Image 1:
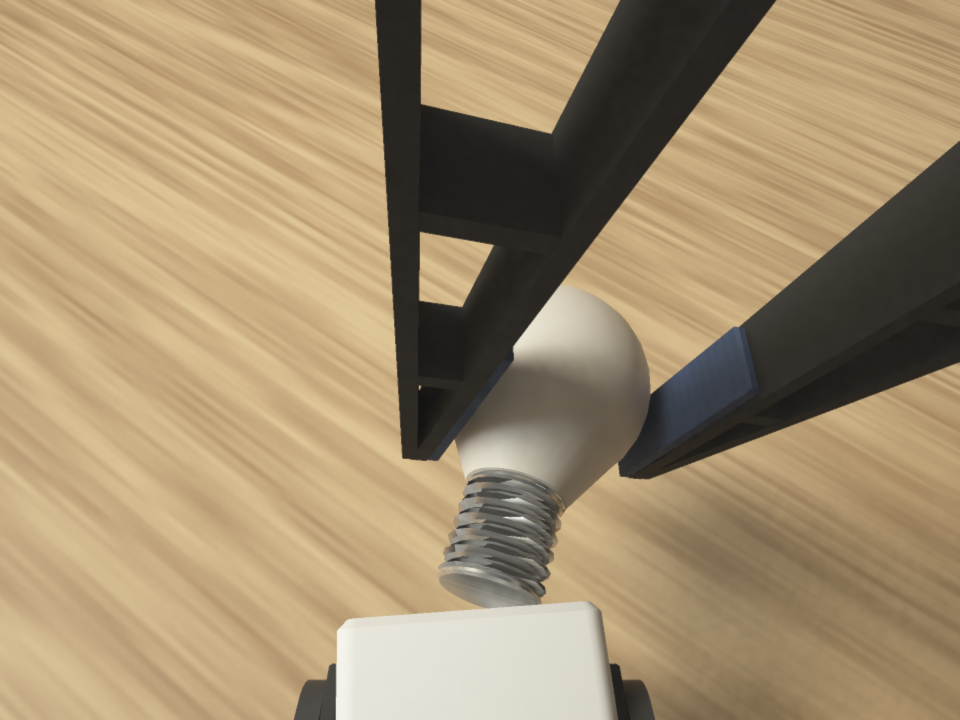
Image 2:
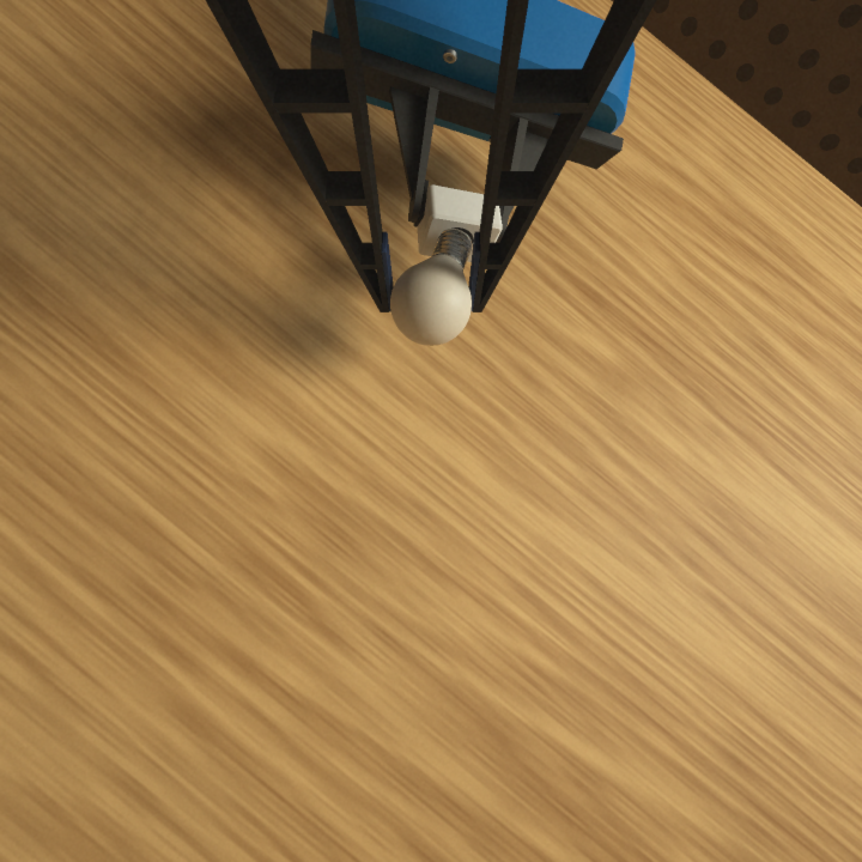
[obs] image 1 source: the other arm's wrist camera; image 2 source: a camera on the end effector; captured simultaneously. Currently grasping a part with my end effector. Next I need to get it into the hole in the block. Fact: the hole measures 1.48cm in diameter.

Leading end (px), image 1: (487, 594)
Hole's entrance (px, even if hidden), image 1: (482, 619)
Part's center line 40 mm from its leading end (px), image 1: (557, 343)
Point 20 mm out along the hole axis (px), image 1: (470, 467)
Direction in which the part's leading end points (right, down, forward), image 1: [-0.28, 0.79, -0.54]
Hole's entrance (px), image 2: (455, 241)
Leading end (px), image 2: (456, 241)
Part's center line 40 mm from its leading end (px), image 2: (423, 322)
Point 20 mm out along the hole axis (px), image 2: (459, 281)
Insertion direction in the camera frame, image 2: [-0.06, -0.93, 0.37]
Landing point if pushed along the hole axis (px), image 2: (455, 236)
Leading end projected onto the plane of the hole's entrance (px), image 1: (489, 616)
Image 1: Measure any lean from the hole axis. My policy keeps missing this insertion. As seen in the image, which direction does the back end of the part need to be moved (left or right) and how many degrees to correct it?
Left, 20 degrees
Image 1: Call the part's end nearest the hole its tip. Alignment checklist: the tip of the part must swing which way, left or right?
right
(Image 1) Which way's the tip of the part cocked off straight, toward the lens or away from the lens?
Toward
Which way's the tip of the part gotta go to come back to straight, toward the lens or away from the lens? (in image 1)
Away
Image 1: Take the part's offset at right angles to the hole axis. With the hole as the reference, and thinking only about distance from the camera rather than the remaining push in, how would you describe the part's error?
Closer to the camera than the target
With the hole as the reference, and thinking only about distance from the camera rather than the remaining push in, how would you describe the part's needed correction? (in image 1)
Further from the camera
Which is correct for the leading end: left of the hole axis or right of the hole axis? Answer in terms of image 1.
Right
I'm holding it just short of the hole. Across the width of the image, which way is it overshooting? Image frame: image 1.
To the right.
